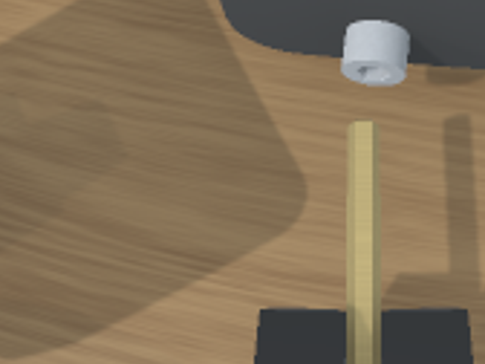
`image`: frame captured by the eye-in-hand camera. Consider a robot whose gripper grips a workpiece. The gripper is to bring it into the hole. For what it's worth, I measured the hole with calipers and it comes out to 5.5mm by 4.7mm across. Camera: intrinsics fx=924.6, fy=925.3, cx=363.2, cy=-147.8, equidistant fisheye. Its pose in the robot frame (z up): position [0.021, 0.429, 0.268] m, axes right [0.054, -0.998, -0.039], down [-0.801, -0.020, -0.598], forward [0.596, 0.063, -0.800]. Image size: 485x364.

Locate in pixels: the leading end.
(363, 124)
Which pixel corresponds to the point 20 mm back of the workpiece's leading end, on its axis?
(363, 251)
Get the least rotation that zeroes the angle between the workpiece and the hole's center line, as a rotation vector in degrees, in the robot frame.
[0, -1, -7]
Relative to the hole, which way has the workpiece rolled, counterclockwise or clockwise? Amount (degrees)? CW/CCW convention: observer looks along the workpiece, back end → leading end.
Hard to tell from this view: somewhere between 33 degrees clockwise and 9 degrees counterclockwise. I'd look again from closer, or from another side.
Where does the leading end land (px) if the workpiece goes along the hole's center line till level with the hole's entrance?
(370, 69)
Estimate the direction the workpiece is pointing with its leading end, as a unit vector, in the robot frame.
[1.00, 0.05, -0.02]
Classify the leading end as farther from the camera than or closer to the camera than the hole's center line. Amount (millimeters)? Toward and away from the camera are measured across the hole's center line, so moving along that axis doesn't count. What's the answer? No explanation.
1.4 mm closer
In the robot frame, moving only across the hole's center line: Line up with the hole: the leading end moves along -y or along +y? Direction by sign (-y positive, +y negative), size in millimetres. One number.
0.4
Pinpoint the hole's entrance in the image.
(373, 73)
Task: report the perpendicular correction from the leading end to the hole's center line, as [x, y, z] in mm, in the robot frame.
[0.0, -0.4, -1.4]
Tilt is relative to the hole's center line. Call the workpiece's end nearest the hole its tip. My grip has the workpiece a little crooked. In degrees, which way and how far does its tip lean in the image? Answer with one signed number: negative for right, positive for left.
7°
